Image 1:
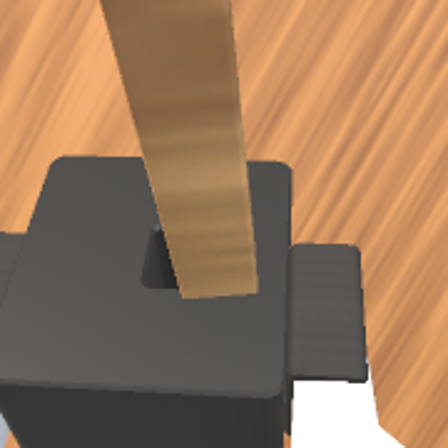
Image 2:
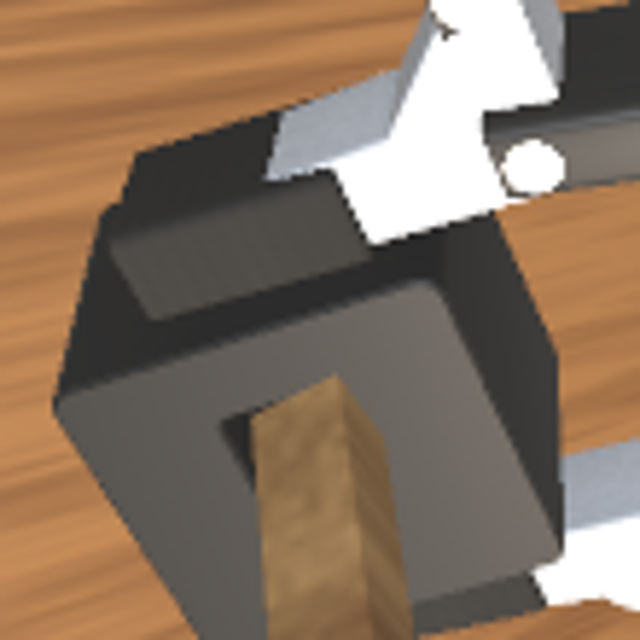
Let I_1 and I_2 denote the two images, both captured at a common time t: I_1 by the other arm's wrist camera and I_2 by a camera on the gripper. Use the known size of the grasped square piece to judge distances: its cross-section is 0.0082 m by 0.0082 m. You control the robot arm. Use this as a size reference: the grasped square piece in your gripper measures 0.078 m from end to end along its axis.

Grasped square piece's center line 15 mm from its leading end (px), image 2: (332,550)
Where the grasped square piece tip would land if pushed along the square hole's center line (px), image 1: (220,289)
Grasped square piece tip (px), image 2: (318,429)
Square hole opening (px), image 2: (291,448)
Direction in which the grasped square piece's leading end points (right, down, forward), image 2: [-0.12, -0.64, 0.76]
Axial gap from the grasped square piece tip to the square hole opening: 4.6 mm
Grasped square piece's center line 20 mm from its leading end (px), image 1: (196,141)
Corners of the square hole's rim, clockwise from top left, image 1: (154,226), (229,228), (223,289), (143,285)
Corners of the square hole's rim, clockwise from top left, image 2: (218,423), (319,392), (363,472), (264,502)
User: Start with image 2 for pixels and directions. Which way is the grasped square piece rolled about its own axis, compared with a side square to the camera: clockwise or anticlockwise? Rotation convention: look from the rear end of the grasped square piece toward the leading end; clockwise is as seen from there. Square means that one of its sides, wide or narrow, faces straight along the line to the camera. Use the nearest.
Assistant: Anticlockwise
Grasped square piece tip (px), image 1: (218,263)
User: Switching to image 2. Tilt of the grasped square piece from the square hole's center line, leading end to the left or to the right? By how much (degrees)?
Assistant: 7 degrees left
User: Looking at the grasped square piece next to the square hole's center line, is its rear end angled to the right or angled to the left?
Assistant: Right
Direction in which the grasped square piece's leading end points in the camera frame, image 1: [0.08, 0.57, 0.82]
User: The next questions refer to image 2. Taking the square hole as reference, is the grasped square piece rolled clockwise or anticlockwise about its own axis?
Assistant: Anticlockwise
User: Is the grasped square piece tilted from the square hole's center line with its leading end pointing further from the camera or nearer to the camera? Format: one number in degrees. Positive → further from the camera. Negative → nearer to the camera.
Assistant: 2
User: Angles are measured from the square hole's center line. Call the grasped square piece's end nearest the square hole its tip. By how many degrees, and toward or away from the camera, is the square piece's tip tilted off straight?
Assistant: 2 degrees, away from the camera.
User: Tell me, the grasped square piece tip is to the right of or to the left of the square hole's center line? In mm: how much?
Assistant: 2.0 mm right
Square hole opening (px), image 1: (187,256)
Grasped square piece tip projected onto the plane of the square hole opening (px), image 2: (321,395)
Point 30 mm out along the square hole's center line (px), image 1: (160,38)
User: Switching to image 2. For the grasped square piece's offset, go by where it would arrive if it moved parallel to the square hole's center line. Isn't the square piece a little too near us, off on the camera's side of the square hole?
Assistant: Yes
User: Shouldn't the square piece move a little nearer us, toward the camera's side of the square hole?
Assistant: No
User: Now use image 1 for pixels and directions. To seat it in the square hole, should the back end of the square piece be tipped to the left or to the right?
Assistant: right
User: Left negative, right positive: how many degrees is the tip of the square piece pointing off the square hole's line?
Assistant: 3°
